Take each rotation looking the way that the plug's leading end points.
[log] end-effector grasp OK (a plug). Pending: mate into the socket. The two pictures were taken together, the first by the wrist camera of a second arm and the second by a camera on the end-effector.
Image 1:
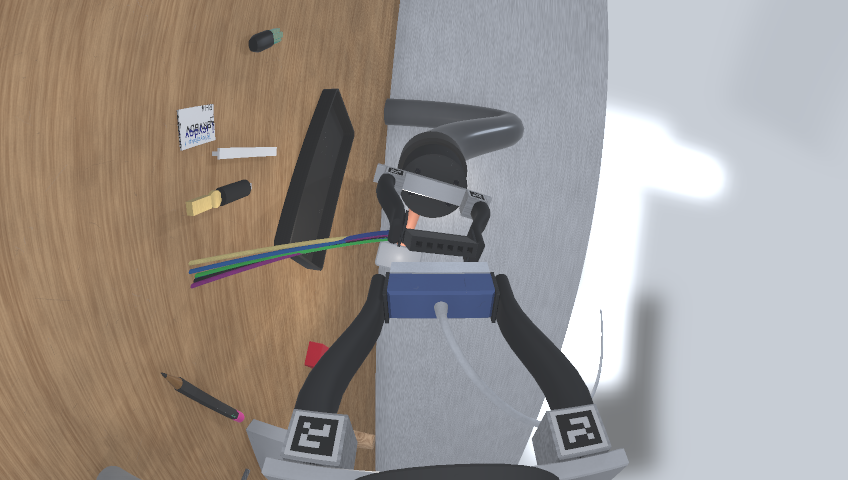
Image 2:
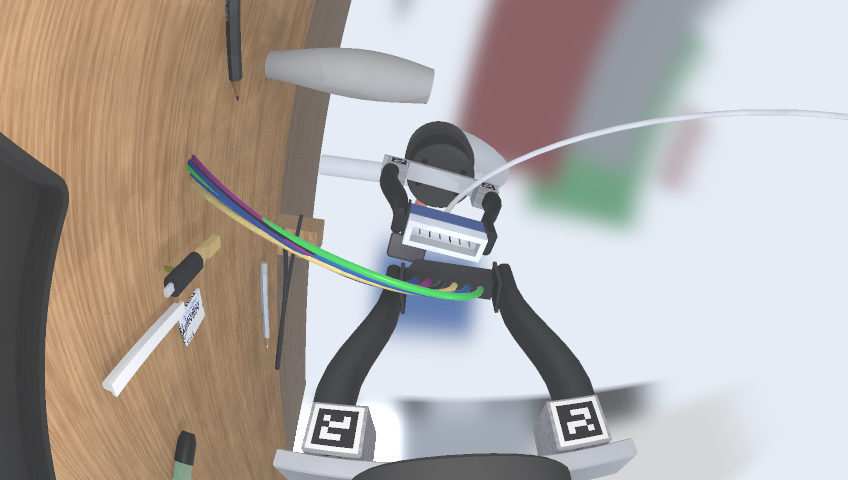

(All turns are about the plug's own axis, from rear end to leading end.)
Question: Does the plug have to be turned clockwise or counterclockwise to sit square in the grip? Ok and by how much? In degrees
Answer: 6° counterclockwise
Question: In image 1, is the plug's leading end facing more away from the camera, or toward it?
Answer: Toward
